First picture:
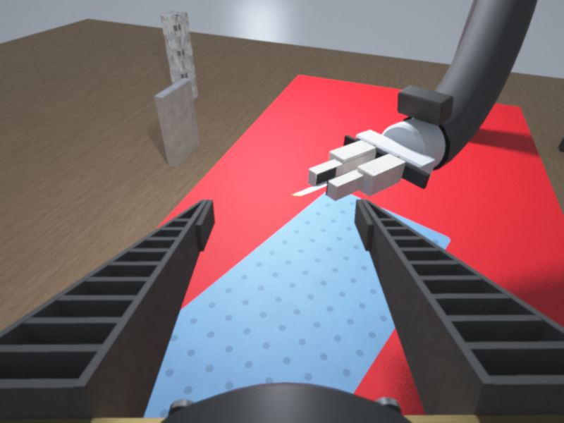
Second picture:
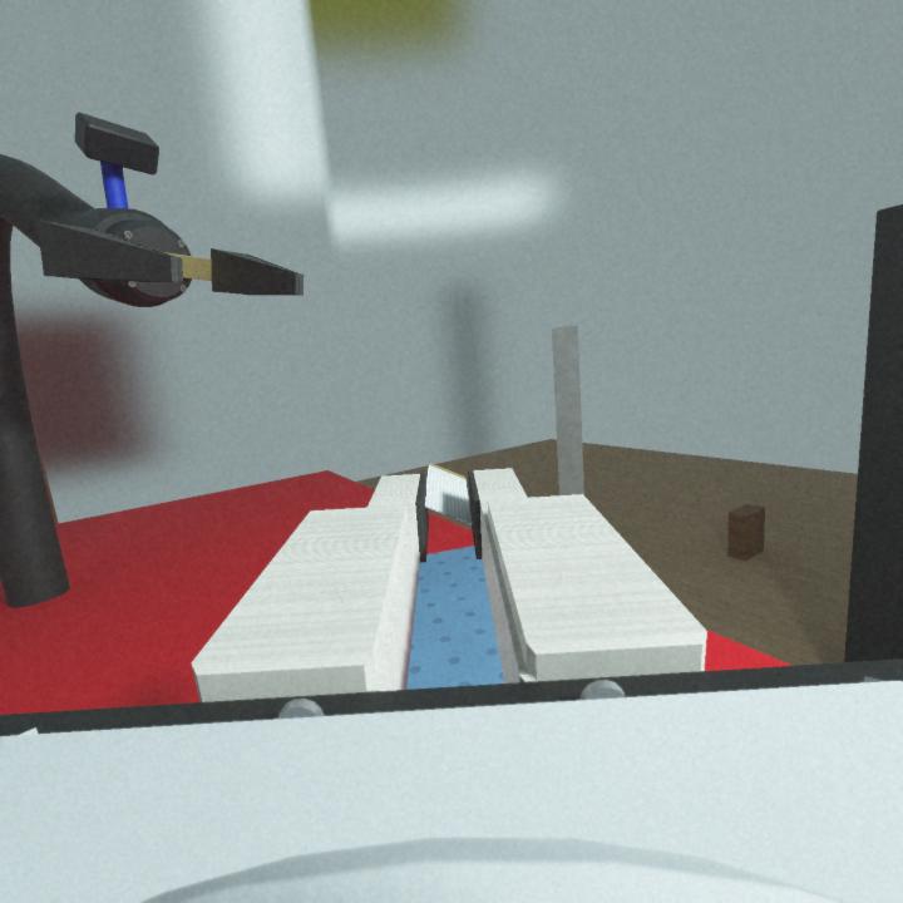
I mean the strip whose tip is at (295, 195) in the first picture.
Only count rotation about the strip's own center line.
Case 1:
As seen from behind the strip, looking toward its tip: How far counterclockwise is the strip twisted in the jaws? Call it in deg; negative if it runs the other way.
-26
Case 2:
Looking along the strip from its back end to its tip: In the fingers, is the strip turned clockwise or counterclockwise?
Clockwise
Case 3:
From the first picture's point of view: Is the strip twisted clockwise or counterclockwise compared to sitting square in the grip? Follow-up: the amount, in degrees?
26° counterclockwise
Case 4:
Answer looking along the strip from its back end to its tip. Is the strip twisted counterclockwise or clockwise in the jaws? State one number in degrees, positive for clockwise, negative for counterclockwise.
26
